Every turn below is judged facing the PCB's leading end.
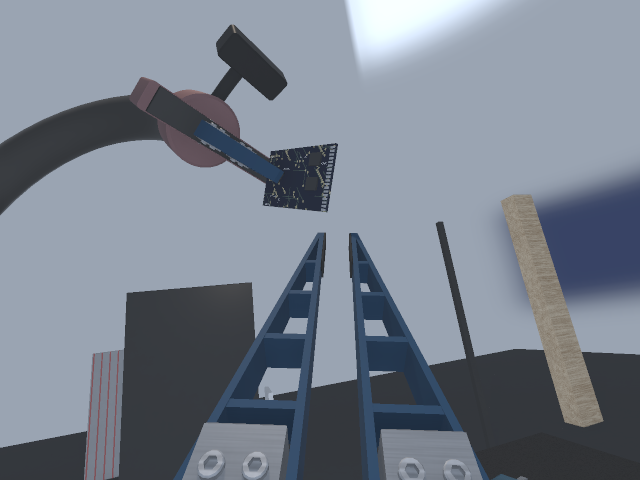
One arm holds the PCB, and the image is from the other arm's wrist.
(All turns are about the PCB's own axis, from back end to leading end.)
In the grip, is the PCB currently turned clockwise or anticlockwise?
Anticlockwise

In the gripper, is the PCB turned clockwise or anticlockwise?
Anticlockwise

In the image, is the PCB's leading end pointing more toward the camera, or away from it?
Toward
